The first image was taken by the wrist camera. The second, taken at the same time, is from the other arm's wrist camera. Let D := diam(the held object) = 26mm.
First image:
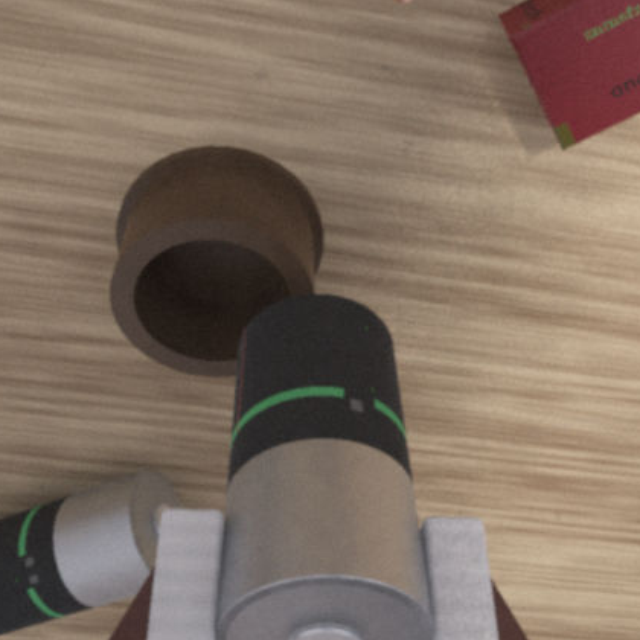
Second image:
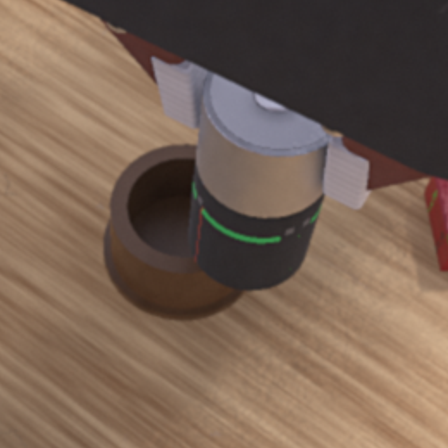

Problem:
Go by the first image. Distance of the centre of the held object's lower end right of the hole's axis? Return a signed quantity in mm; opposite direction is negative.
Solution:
+17.7

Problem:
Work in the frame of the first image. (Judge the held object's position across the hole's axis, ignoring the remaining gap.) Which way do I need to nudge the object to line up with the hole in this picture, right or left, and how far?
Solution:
Left, 17.7 mm

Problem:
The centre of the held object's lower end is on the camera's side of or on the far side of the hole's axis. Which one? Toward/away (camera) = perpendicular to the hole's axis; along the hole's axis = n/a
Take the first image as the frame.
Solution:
Far side

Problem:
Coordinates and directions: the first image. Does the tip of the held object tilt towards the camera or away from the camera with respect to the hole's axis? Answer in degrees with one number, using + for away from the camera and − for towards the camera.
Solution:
0.0

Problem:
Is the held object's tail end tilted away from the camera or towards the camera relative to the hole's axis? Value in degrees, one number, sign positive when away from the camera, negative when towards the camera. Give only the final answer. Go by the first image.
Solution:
0.0
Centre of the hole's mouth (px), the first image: x=212, y=304
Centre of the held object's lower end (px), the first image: x=316, y=352
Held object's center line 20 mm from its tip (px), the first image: x=318, y=445
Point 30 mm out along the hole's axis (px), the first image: x=195, y=439
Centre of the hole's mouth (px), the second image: x=185, y=206
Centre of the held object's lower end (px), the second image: x=248, y=238
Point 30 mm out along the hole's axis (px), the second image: x=192, y=127
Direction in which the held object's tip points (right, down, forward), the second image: [0.03, 0.44, 0.90]
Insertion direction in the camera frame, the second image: [0.03, 0.44, 0.90]
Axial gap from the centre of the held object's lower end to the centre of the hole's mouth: 6.9 mm
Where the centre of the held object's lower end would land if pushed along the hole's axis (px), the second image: x=244, y=254
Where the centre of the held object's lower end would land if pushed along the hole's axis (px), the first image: x=315, y=325

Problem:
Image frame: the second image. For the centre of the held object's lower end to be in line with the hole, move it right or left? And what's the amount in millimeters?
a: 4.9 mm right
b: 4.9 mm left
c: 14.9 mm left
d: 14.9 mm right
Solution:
c

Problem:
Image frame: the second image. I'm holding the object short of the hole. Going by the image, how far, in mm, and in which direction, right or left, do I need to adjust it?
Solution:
14.9 mm, left
